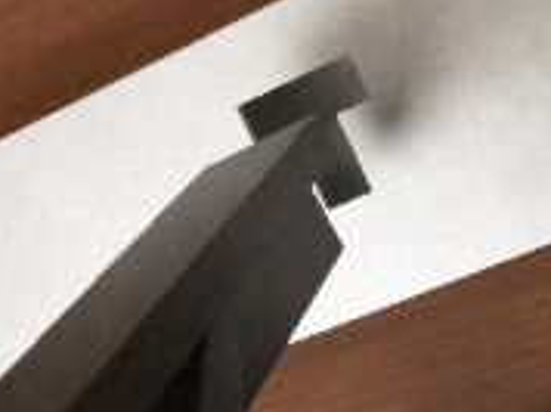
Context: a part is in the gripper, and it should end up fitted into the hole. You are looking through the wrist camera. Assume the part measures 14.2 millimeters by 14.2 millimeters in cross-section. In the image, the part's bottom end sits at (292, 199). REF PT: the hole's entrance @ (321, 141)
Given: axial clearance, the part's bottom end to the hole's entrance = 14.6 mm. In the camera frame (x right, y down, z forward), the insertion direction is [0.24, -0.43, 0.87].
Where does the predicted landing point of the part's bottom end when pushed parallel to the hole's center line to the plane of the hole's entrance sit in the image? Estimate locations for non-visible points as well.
(330, 163)
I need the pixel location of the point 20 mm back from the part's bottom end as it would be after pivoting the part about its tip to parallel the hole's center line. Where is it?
(229, 262)
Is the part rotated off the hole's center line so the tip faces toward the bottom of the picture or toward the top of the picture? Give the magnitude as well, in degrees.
2 deg up
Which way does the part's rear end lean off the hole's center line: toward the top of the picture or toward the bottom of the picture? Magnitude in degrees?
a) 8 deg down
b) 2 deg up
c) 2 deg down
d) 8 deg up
c
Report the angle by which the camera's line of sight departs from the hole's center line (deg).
22
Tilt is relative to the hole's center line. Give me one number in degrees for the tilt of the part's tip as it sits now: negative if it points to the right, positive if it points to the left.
+3°
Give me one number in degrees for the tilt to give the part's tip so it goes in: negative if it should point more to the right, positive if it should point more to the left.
-3°
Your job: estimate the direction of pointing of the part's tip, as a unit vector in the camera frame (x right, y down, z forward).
[0.19, -0.47, 0.86]
